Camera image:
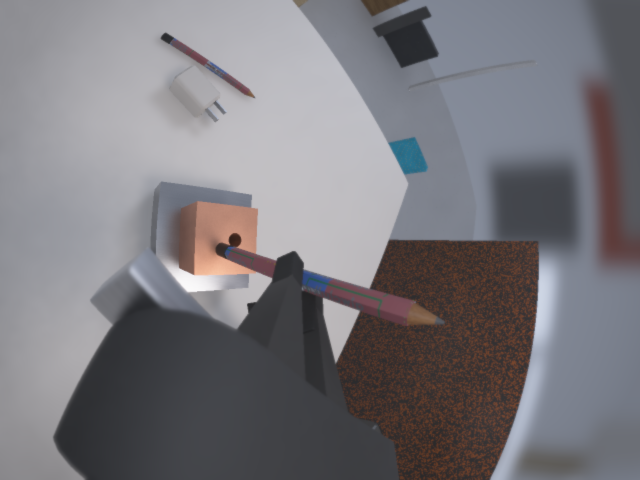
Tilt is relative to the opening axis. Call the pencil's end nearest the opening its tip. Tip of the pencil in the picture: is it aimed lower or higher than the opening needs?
higher
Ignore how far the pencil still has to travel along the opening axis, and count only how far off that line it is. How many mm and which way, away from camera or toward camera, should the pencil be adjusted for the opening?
11.6 mm away from the camera.
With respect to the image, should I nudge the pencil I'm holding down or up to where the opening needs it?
up
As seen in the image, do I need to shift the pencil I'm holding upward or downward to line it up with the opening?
upward
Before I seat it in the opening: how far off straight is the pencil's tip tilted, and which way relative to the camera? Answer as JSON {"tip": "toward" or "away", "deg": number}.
{"tip": "toward", "deg": 6}
